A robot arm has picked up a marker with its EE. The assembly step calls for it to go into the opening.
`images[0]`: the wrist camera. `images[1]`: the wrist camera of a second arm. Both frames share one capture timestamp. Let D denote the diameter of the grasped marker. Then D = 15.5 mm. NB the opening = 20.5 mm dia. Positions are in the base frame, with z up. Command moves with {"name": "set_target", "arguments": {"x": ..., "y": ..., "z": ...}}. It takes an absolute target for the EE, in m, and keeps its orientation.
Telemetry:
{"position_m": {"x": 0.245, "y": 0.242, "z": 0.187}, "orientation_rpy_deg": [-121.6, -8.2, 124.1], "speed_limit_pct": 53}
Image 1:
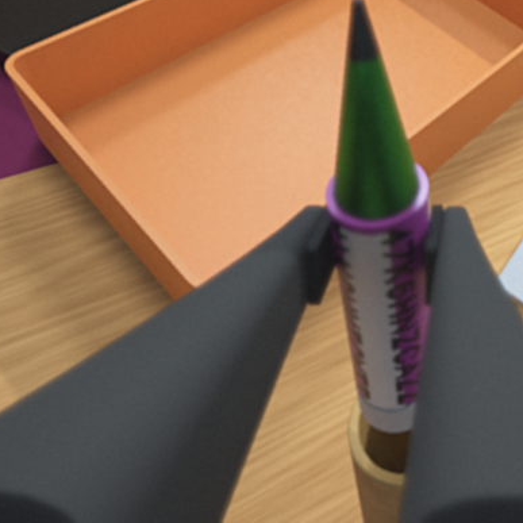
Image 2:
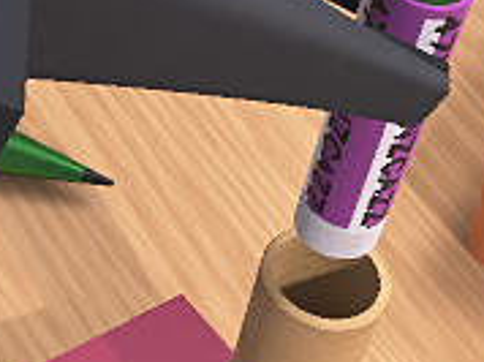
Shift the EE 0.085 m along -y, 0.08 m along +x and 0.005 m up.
{"name": "set_target", "arguments": {"x": 0.325, "y": 0.157, "z": 0.192}}
